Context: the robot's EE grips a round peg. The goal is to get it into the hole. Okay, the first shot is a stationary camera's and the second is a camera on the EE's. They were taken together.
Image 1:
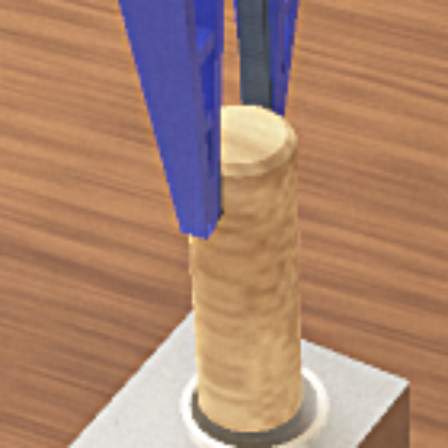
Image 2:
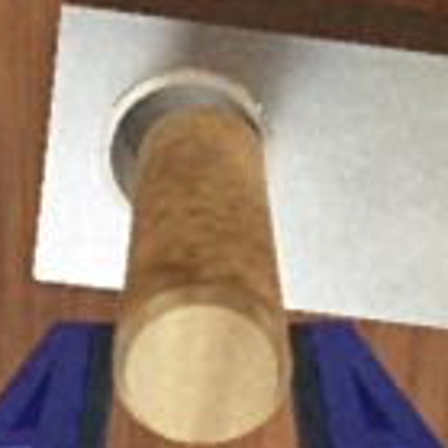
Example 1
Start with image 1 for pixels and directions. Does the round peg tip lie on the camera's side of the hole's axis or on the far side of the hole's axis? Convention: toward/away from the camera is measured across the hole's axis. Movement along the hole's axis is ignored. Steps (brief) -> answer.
Image 1: tip at [250, 401], hole at [254, 403]
Image 2: tip at [200, 161], hole at [186, 157]
Let g be the gap along the axis, d the offset away from image 1's camera, and s the offset to the right in image 1
s ≈ -0.6 mm
In image 1 it looks 0.4 mm out along the axis: 0.72 g + 0.7 d = 0.4
In image 2 it looks 2.0 mm across the axis (right is positive): -0.9 d - 0.44 s = 2.0
Solving: g = 2.4 mm, d = -1.9 mm
Final answer: Camera's side

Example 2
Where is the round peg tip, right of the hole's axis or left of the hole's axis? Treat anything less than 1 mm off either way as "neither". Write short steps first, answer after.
Tip at [250, 401], hole at [254, 403]
Gap along the axis ≈ 2.4 mm
Pushed straight in, it lands at [250, 411]
Its miss has a component of 3.8 px left
Scale that way ≈ 5.89 px/mm
Offset = 3.8 / 5.89 = 0.6 mm
Final answer: neither

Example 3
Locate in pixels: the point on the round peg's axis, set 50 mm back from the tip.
[241, 178]

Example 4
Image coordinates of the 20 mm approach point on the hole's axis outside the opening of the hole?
[250, 318]

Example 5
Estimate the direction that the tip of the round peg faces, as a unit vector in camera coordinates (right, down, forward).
[0.12, 0.76, 0.63]

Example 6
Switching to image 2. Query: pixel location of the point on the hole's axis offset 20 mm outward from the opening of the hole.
[185, 211]

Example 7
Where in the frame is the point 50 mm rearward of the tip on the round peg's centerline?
[201, 329]

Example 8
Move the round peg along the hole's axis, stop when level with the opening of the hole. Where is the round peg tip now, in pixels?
[200, 155]
